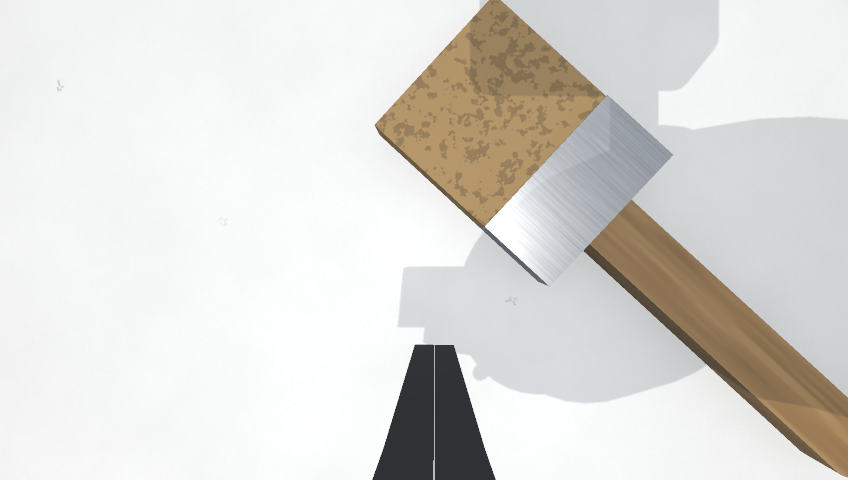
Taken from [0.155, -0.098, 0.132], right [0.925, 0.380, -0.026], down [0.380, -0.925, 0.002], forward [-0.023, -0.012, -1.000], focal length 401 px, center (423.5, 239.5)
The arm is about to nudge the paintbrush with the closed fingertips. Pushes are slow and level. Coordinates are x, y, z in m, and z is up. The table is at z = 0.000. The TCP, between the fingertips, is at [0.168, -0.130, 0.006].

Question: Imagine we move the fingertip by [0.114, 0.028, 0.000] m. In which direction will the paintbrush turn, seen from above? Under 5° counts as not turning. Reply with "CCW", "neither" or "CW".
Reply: CCW
